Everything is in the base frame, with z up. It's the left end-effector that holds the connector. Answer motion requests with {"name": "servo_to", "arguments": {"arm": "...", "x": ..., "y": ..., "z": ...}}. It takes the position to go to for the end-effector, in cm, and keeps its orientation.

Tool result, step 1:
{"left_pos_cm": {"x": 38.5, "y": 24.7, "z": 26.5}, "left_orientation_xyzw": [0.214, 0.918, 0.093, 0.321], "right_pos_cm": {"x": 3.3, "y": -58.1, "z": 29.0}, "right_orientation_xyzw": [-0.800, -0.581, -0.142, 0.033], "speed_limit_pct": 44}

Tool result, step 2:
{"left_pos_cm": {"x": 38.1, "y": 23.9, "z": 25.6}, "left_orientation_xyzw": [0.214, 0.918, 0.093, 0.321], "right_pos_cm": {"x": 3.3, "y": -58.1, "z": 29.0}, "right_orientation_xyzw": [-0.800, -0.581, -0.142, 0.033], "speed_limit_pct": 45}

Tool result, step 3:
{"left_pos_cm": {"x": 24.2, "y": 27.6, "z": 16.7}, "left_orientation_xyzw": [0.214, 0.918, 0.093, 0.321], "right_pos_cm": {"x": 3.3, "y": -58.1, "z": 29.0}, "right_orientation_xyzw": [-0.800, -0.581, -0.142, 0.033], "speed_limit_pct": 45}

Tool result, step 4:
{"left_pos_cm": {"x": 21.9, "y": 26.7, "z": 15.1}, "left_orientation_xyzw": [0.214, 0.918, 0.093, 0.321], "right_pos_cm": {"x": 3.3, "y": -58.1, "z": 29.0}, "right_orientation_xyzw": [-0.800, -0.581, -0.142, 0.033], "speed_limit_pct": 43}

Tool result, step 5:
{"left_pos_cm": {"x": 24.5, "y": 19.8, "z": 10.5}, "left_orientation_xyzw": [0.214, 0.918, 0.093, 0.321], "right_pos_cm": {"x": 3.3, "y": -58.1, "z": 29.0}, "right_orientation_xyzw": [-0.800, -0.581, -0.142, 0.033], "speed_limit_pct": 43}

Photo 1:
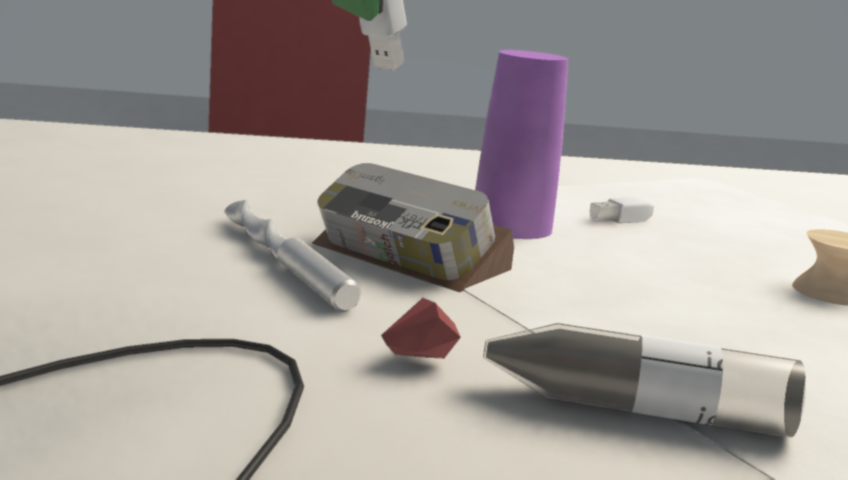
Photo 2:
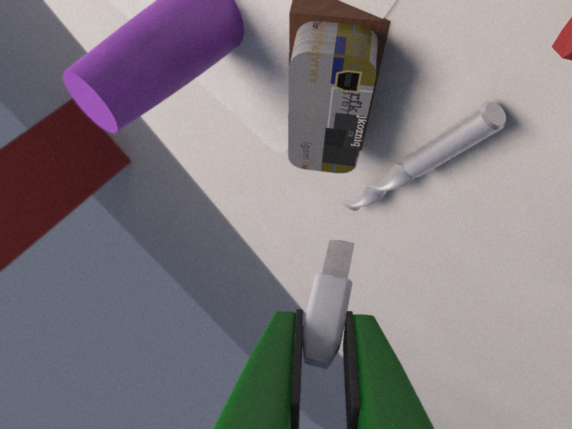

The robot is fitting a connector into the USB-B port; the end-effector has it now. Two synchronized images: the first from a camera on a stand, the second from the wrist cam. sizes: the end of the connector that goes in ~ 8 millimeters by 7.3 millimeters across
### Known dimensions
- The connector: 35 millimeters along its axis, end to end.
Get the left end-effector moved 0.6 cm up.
{"name": "servo_to", "arguments": {"arm": "left", "x": 24.5, "y": 19.8, "z": 11.1}}
